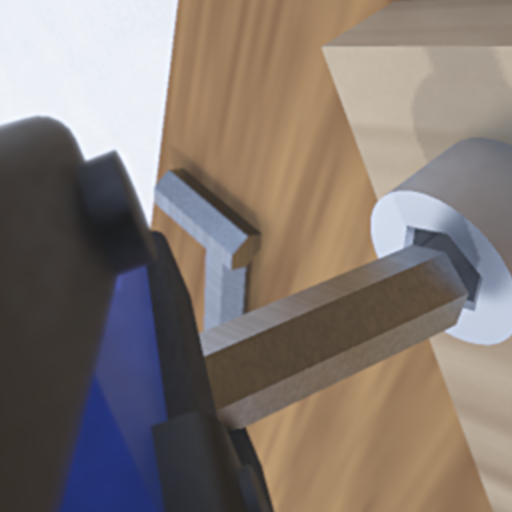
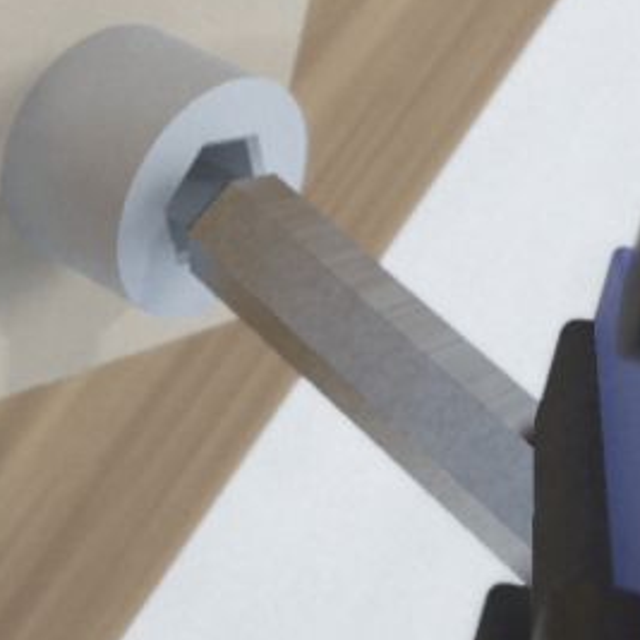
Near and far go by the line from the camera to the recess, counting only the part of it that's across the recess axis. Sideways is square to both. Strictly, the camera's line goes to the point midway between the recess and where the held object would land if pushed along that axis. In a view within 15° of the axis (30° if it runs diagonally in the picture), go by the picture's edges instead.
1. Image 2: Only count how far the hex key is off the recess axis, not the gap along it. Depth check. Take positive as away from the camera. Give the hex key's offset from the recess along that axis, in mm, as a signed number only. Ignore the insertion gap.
-1.1

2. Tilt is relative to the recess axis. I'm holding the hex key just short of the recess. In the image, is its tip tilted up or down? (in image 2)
Up

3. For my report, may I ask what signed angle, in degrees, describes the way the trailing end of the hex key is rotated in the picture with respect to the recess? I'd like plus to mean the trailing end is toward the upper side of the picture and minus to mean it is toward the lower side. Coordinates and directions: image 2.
-12°

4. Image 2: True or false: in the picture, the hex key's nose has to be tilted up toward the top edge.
False

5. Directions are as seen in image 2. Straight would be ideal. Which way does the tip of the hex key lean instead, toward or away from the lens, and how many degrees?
Toward the lens, 7°

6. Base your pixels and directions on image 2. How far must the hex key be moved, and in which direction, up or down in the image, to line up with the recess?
0.7 mm up

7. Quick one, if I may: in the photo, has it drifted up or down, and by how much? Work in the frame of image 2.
Down, 0.7 mm

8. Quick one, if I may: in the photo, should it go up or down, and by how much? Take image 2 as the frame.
Up, 0.7 mm
